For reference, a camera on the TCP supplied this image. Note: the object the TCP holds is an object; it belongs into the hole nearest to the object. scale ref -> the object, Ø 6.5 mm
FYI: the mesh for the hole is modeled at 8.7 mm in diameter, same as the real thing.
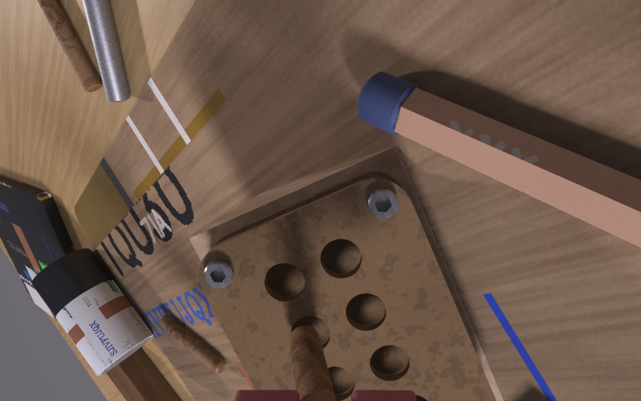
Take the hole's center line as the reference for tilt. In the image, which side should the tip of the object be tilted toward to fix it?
Right

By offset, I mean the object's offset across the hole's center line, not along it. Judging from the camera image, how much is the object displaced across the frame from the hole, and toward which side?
1.3 mm toward the left

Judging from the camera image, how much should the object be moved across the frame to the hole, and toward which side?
1.3 mm toward the right

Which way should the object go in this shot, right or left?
It should go right.
